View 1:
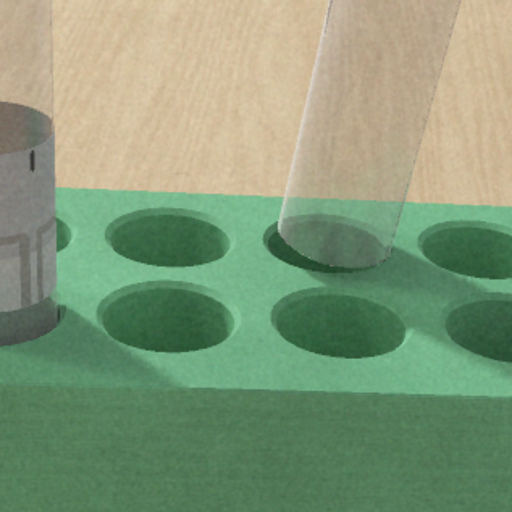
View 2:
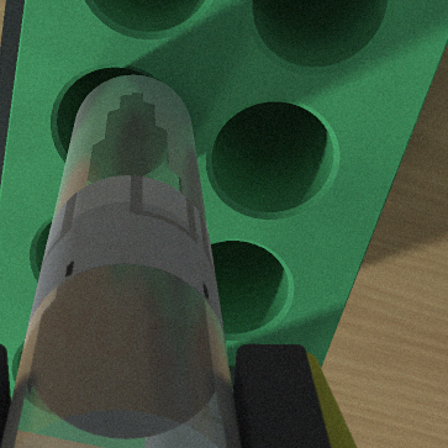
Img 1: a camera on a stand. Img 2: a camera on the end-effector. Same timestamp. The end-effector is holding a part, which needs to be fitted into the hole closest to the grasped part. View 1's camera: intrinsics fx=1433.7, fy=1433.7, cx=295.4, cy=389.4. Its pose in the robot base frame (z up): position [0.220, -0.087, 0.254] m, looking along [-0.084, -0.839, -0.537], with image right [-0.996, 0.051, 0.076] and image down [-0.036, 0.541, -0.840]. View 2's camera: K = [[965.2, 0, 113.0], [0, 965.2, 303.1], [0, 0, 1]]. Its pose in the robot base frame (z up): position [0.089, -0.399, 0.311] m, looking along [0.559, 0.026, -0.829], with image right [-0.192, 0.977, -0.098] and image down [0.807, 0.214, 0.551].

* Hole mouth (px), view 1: [327, 242]
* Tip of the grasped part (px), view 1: [333, 240]
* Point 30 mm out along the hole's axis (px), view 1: [338, 127]
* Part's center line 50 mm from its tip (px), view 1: [383, 46]
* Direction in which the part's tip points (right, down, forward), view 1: [-0.21, 0.80, 0.56]
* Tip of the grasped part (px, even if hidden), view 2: [133, 132]
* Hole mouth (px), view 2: [116, 128]
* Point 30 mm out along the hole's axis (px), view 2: [102, 184]
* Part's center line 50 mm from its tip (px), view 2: [130, 209]
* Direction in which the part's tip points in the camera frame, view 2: [0.03, -0.45, 0.89]
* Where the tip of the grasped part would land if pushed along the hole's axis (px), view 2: [134, 128]
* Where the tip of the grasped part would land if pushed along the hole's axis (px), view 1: [332, 250]
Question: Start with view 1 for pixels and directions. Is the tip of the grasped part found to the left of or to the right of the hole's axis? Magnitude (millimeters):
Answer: Right, 1.5 mm
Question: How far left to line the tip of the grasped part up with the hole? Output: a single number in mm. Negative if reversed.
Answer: 1.5
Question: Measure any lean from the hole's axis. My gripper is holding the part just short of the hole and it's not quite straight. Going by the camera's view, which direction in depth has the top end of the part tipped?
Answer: Toward the camera
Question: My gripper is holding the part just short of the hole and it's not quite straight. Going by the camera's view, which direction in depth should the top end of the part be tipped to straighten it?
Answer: Away from the camera
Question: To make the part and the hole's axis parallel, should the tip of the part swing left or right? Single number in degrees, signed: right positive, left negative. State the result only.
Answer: 8
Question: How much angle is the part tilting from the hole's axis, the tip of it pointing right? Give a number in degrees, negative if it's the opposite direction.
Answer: -8
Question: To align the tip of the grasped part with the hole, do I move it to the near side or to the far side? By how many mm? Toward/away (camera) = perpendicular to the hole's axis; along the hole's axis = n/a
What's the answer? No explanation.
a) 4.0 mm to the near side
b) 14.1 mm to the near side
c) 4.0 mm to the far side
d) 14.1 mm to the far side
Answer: c
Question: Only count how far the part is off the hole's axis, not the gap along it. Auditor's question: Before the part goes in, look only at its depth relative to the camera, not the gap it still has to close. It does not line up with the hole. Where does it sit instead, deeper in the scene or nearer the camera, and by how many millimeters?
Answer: Nearer the camera, 4.0 mm
